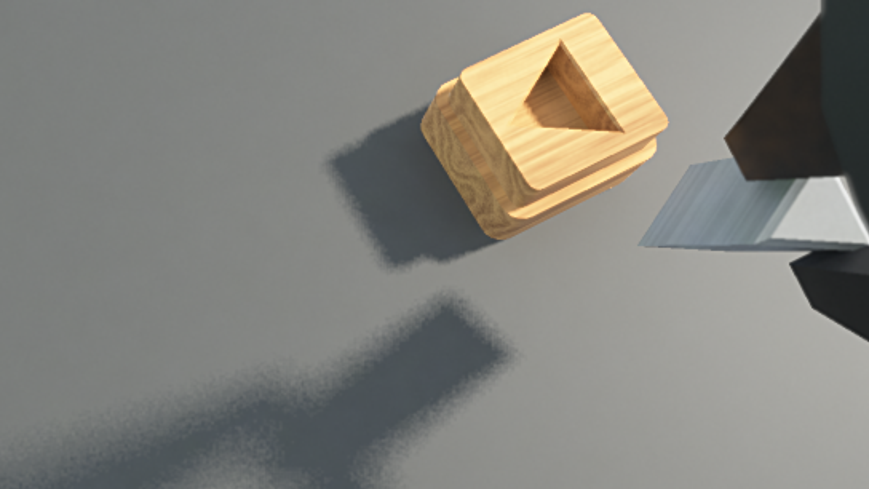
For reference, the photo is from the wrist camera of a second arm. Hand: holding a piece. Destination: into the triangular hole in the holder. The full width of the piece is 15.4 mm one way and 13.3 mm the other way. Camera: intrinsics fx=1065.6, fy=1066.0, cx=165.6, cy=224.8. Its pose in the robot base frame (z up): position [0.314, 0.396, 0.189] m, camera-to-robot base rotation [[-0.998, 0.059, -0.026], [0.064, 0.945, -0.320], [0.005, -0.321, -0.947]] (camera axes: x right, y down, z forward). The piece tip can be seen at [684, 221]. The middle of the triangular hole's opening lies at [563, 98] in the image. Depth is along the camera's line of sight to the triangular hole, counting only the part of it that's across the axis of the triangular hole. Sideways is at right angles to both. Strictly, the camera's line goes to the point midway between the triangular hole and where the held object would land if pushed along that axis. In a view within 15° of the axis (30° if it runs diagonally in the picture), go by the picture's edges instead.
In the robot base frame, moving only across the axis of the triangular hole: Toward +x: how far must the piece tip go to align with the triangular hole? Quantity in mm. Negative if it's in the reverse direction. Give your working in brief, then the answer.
Move toward the bottom of the picture ≈ -27.7 mm, along [-0.61, 0.79, 0.00]
Move away from the viewer ≈ 6.5 mm, along [-0.79, -0.61, 0.00]
x: -27.7 × -0.61 + 6.5 × -0.79 = 11.8 mm
Final answer: 11.8
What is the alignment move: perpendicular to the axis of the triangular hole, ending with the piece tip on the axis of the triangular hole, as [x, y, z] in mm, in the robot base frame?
[11.8, -25.9, 0.0]
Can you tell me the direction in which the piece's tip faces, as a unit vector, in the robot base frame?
[-0.05, -0.30, -0.95]
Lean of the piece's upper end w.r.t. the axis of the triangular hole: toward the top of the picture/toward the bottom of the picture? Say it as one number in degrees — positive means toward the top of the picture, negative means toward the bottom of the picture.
-12
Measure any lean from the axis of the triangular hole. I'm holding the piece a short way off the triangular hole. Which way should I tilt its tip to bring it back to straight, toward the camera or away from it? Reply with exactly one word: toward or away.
toward
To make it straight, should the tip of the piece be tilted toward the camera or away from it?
The tip should be tilted 13° toward the camera.
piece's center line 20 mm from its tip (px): [750, 217]
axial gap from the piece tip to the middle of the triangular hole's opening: 7.8 mm
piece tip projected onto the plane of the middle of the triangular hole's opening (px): [662, 236]
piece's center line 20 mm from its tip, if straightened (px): [750, 174]
